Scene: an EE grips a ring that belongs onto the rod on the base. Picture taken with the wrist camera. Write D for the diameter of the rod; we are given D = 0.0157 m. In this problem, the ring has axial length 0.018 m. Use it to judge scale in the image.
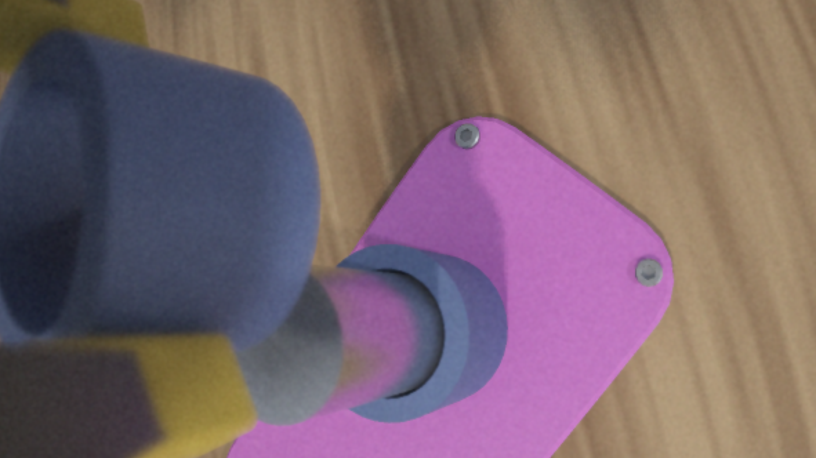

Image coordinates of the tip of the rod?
(273, 344)
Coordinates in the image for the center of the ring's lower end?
(221, 212)
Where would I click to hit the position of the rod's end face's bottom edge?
(273, 425)
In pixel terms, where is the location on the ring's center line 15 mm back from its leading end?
(64, 207)
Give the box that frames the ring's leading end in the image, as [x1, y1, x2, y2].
[148, 75, 322, 350]
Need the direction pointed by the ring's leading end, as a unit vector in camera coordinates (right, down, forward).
[0.36, -0.09, 0.93]
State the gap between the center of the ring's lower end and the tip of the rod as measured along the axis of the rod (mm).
8.9 mm
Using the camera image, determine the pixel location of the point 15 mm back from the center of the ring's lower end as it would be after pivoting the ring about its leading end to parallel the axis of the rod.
(82, 186)
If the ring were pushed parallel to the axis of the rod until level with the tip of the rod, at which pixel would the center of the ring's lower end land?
(281, 223)
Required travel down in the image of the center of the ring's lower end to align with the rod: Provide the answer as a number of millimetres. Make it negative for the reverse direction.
11.4
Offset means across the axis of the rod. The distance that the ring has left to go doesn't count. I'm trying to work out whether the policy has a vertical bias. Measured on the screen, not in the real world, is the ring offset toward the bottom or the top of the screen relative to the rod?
Top
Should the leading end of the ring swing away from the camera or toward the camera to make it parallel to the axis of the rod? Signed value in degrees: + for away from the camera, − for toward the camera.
9
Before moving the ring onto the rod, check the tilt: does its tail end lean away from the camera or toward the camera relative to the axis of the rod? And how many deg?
away, 9 degrees
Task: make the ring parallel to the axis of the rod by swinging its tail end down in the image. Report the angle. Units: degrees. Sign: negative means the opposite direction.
-5
